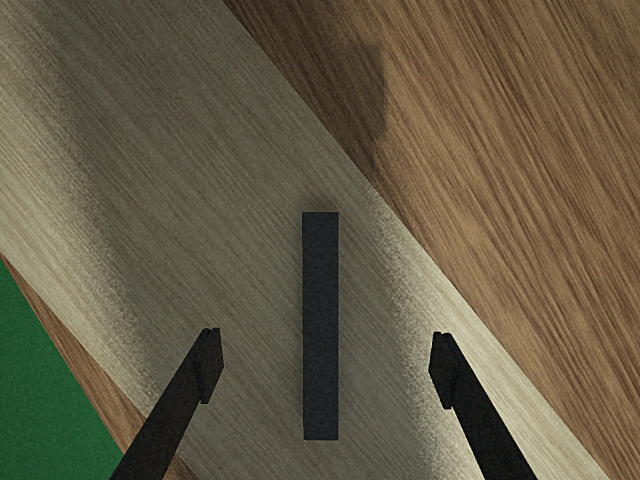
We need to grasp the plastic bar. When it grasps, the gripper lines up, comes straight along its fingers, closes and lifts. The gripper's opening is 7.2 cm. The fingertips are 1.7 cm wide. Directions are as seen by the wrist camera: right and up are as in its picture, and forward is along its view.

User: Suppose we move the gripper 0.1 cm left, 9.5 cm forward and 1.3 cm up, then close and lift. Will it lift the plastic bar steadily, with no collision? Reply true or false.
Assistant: true
